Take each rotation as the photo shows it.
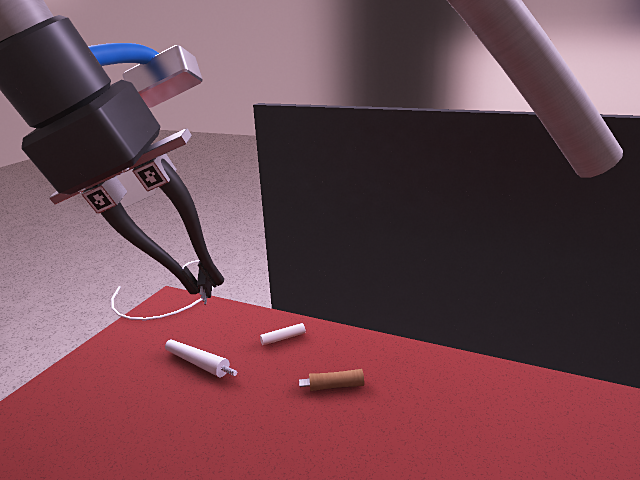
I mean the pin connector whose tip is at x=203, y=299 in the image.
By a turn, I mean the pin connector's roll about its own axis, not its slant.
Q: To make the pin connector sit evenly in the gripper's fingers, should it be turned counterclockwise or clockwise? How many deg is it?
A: counterclockwise, 22 degrees
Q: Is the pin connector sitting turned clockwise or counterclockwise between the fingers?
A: clockwise
